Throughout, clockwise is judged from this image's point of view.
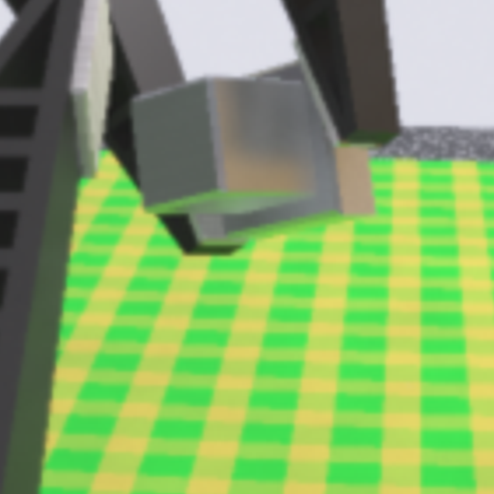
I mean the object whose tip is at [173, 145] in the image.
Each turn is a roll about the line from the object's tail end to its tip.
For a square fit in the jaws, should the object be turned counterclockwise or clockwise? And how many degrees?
19 degrees counterclockwise
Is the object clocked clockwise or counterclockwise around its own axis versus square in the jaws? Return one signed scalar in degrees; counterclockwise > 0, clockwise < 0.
-19
